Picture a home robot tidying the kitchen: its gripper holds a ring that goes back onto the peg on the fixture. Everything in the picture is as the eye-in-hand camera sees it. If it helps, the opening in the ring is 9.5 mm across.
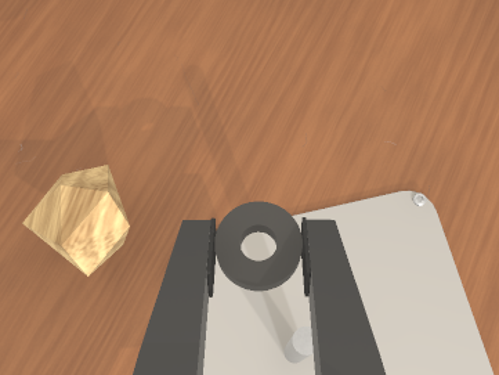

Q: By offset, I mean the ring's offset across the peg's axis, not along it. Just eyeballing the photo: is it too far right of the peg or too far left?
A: It's too far left.

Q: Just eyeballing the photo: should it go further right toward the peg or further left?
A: It should go further right.

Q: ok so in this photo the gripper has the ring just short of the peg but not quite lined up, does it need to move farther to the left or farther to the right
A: farther to the right

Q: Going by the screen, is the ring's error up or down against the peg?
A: The error is up on the screen.

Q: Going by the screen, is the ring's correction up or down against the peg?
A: The correction is down on the screen.

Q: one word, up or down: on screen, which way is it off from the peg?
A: up
